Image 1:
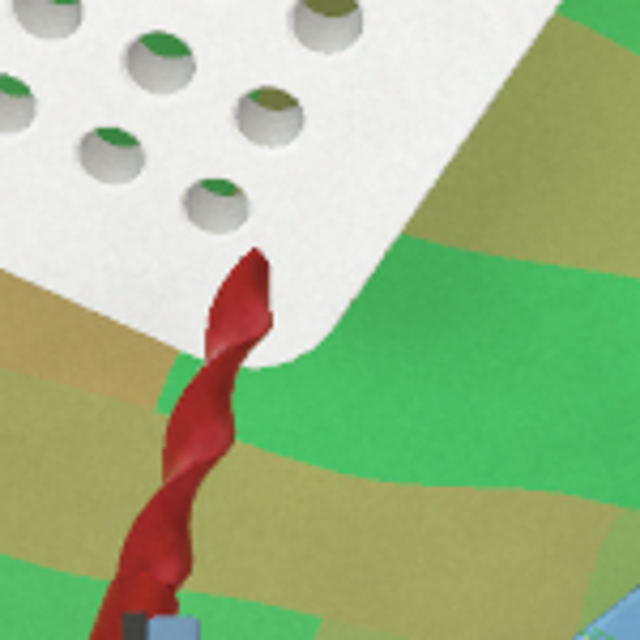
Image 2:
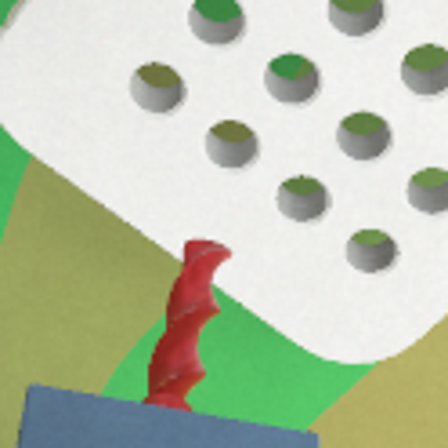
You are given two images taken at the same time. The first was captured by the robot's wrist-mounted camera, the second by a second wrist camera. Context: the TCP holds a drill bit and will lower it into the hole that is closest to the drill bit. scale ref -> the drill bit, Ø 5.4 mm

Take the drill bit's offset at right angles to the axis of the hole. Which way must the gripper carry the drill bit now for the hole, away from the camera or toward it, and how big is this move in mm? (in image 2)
Toward the camera, 0.9 mm.
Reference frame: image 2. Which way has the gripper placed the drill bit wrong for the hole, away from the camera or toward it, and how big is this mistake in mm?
Away from the camera, 0.9 mm.
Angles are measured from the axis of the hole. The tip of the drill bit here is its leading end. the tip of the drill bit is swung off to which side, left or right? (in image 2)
right
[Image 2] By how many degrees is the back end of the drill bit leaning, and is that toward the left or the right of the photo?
3°, toward the left.
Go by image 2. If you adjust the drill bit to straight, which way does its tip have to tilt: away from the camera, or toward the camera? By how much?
Toward the camera, 8 degrees
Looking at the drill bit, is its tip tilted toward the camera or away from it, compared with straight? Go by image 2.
away
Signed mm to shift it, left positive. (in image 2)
-1.0 mm
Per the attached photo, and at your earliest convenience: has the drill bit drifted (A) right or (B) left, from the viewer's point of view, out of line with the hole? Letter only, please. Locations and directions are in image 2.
B
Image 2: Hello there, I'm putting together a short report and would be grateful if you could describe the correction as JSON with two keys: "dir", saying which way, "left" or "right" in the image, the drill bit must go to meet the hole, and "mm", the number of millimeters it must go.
{"dir": "right", "mm": 1.0}
